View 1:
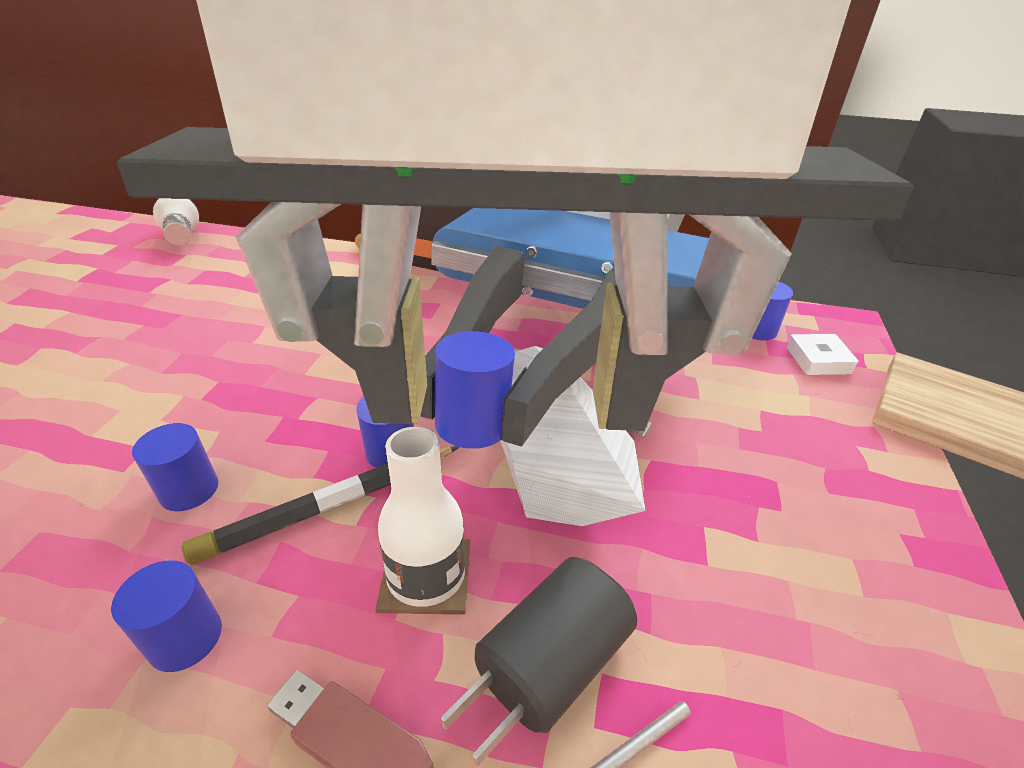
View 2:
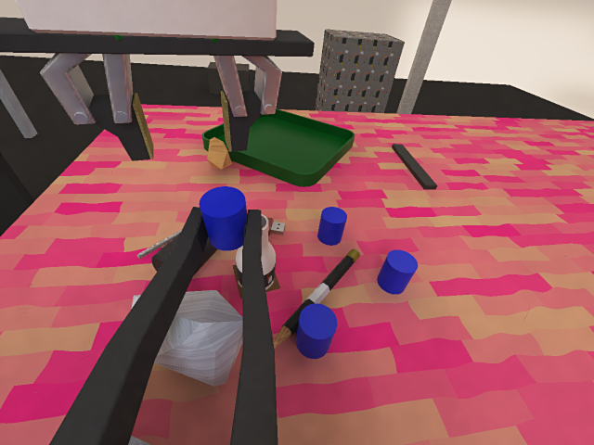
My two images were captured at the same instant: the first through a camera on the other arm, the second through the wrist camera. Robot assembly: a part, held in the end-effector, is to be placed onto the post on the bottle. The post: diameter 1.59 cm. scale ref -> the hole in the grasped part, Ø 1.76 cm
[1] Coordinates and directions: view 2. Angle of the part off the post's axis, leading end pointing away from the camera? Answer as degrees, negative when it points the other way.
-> +2

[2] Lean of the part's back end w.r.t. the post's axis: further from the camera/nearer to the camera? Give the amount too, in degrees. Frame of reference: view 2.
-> 2° nearer

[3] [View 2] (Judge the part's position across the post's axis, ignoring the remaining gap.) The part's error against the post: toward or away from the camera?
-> Toward

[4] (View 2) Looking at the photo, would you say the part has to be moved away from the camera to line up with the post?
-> Yes

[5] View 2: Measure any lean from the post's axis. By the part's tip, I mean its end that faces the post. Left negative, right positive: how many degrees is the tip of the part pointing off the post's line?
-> 3°

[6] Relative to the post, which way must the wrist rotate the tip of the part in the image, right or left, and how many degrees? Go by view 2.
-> Left, 3 degrees
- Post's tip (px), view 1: x=412, y=442
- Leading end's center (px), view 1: x=471, y=425
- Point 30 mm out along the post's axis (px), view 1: x=403, y=358
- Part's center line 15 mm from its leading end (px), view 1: x=473, y=385
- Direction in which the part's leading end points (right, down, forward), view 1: [-0.08, 0.83, 0.56]
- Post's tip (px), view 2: x=255, y=221
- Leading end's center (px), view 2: x=229, y=235
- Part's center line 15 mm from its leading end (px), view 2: x=226, y=217
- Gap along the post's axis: 0.8 mm
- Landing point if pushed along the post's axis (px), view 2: x=229, y=236
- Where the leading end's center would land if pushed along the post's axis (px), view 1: x=471, y=427

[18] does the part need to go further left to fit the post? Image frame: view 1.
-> yes

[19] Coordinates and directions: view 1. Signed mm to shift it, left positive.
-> 18.2 mm
